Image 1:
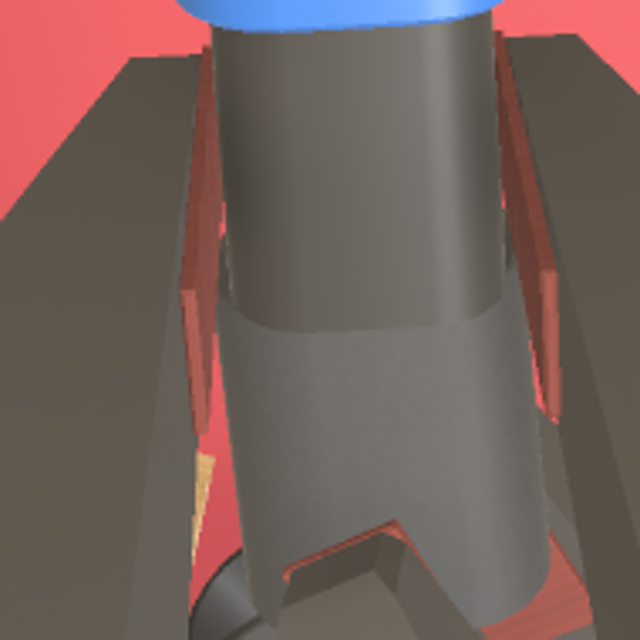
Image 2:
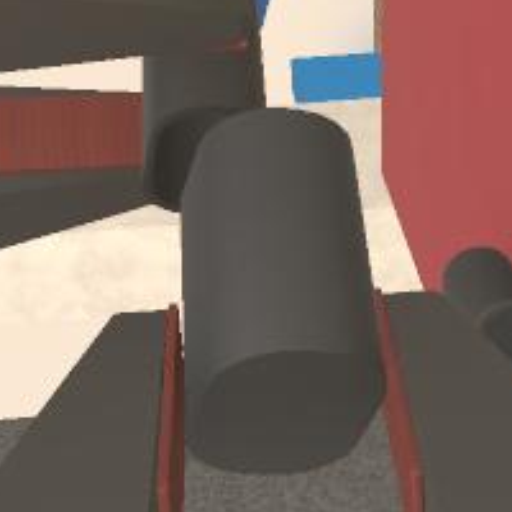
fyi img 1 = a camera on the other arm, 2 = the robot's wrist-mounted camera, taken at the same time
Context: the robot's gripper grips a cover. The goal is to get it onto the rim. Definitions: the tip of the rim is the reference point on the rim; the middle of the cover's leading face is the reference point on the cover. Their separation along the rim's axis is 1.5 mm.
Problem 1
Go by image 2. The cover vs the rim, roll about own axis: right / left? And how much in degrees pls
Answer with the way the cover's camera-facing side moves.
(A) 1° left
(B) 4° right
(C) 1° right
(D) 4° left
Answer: B
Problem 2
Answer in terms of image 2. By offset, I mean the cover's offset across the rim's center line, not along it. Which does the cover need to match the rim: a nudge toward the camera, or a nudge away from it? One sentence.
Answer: It needs a nudge toward the camera.
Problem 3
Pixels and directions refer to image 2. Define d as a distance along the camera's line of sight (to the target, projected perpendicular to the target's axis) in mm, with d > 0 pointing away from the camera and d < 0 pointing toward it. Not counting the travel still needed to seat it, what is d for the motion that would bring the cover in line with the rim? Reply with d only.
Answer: -1.4
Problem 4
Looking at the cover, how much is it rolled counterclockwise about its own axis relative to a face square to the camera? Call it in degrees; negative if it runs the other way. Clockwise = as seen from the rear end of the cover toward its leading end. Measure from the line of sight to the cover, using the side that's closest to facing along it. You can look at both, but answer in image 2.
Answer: -16
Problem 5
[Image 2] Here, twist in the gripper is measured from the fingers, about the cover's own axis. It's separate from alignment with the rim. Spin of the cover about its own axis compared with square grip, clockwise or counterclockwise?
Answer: clockwise
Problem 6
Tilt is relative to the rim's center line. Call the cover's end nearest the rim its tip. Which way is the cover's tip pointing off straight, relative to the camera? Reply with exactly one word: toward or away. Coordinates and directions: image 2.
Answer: away
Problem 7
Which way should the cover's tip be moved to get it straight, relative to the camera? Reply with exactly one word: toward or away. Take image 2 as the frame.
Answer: toward
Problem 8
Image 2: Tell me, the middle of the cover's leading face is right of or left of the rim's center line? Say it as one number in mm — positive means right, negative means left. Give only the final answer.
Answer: 6.8
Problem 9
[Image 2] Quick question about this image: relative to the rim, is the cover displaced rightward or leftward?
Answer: It's displaced rightward.
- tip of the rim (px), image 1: (367, 277)
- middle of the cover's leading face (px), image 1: (363, 246)
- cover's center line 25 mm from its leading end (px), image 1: (393, 518)
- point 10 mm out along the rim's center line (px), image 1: (374, 393)
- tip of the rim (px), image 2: (204, 163)
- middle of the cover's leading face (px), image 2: (264, 177)
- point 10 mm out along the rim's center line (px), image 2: (207, 240)
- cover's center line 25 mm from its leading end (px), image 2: (281, 382)
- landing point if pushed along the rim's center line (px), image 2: (263, 166)
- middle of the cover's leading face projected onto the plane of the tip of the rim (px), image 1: (362, 229)
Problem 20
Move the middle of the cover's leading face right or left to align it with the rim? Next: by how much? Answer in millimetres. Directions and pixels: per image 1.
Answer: right, 0.1 mm
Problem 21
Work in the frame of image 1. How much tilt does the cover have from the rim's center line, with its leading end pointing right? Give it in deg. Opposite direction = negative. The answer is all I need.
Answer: -2
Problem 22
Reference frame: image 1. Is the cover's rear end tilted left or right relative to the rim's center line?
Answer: right
